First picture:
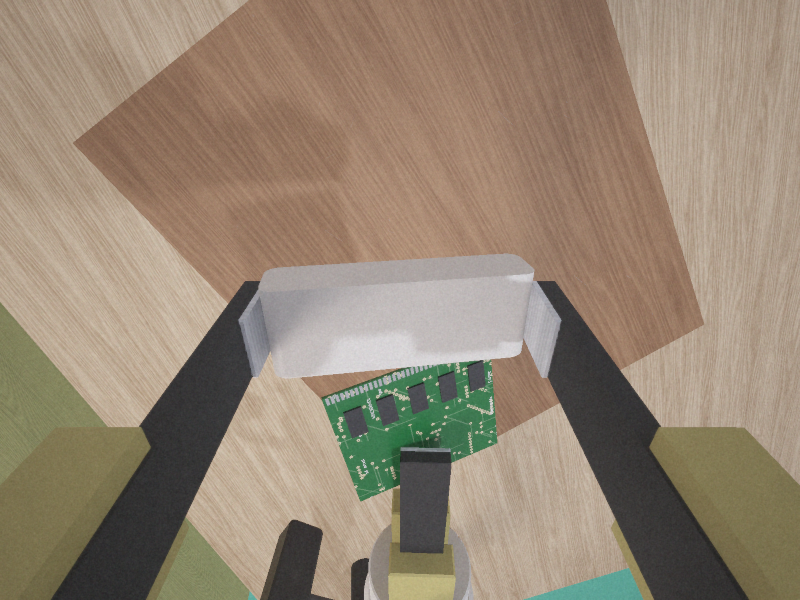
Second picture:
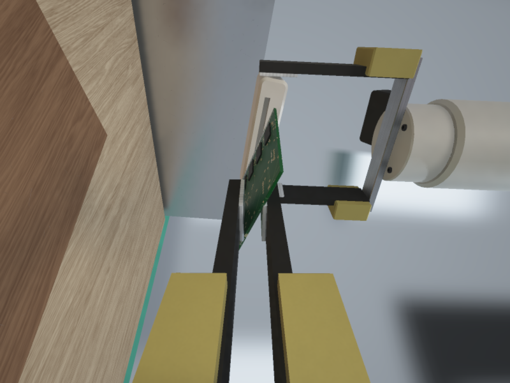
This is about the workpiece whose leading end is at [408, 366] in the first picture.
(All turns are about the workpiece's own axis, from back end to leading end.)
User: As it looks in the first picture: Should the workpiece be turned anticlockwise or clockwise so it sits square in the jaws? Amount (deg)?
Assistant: Clockwise, 20°

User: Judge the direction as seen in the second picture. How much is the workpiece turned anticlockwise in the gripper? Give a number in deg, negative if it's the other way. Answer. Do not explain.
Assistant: -20
